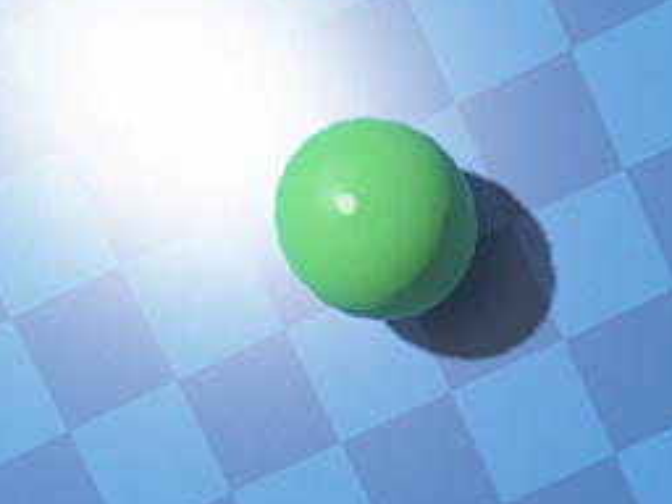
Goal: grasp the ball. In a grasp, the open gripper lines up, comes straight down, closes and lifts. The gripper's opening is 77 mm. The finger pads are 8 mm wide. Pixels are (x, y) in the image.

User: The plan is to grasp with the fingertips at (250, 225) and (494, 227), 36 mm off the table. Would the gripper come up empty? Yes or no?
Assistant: No
